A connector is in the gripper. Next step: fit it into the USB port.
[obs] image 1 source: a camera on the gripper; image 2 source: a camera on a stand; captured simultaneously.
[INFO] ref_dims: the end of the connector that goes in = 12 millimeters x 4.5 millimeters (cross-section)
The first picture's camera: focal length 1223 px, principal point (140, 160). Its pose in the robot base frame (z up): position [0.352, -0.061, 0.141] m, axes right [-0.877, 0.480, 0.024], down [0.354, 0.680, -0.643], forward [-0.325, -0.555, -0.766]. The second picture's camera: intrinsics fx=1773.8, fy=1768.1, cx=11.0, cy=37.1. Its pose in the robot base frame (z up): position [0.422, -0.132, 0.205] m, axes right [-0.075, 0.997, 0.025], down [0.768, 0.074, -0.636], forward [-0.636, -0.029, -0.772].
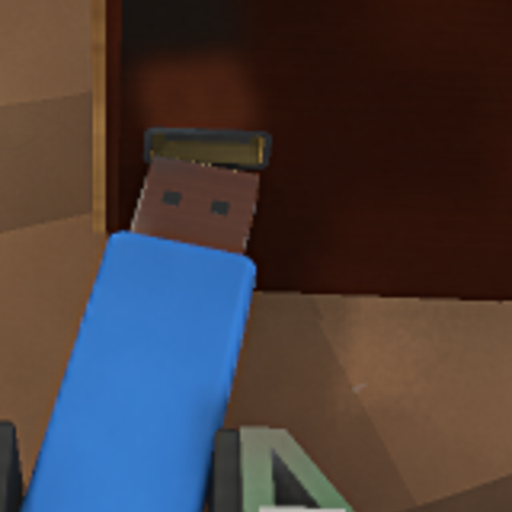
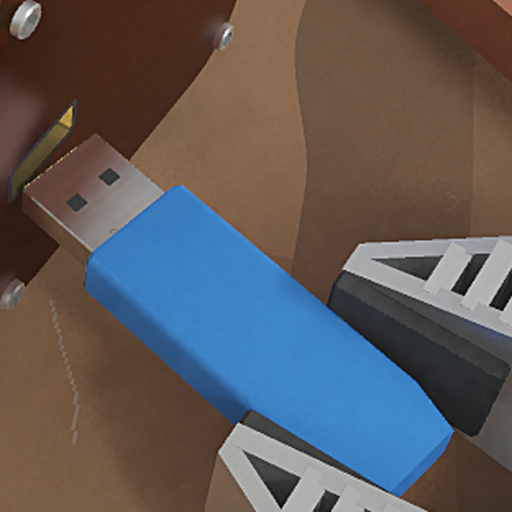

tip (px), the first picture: (205, 176)
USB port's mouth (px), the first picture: (206, 148)
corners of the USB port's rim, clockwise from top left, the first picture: (152, 131), (264, 136), (260, 164), (150, 160)
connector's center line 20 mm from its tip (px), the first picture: (165, 324)
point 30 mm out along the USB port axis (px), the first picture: (207, 387)
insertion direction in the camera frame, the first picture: [0.03, -0.77, 0.64]
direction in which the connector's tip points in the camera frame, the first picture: [0.24, -0.74, 0.62]
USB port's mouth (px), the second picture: (42, 150)
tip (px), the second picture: (57, 170)
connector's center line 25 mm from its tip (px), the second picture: (215, 308)
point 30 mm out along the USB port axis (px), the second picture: (266, 279)
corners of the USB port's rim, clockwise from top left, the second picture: (72, 104), (70, 128), (11, 198), (12, 174)
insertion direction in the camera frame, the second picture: [-0.82, -0.45, 0.35]
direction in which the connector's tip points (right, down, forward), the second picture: [-0.68, -0.58, 0.45]
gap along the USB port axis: 2.3 mm
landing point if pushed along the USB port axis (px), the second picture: (41, 161)
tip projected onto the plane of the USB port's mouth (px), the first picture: (205, 160)
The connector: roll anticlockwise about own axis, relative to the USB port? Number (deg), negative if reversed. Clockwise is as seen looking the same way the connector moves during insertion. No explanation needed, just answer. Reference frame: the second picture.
1
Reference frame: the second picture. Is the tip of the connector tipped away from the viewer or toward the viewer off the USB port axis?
away
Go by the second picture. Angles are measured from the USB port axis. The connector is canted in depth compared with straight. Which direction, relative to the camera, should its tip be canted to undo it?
Toward the camera
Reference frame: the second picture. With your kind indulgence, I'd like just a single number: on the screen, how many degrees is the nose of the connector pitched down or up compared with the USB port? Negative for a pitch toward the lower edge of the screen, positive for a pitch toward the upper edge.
+10°
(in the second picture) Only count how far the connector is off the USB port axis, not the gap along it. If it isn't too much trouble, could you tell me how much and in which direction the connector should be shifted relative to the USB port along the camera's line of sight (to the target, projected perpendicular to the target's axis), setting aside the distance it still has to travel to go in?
1.8 mm toward the camera
